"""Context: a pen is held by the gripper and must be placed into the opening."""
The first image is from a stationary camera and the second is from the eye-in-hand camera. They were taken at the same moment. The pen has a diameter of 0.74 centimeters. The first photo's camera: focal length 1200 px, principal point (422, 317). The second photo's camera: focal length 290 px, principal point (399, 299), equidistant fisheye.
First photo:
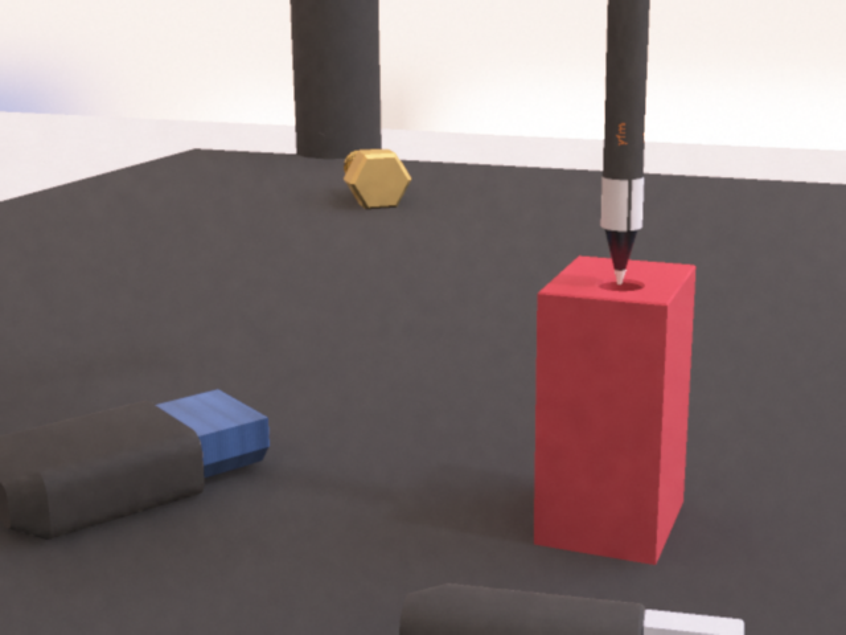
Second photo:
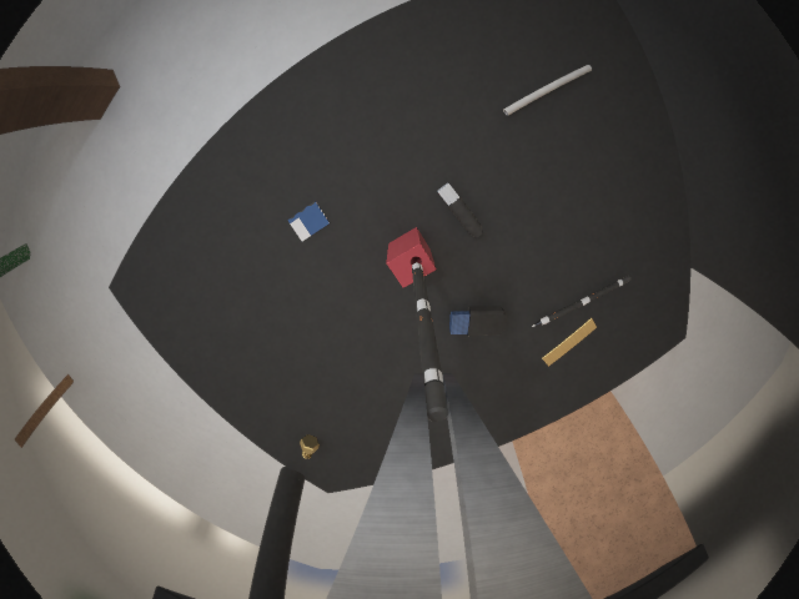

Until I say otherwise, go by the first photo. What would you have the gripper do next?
It's lined up and straight, so slide it straight in.
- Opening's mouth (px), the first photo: (620, 284)
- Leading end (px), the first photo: (619, 283)
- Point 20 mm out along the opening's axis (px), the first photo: (624, 178)
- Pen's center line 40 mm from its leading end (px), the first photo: (626, 65)
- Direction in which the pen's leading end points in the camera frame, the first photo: [0.02, 0.96, 0.29]
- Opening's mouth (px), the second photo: (416, 262)
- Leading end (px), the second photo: (416, 262)
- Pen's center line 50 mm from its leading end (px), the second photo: (420, 292)
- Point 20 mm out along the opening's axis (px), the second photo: (417, 272)
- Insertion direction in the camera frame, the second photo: [0.00, -0.47, 0.89]
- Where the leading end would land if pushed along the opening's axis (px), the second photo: (416, 262)
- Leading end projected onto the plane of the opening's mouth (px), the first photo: (619, 284)
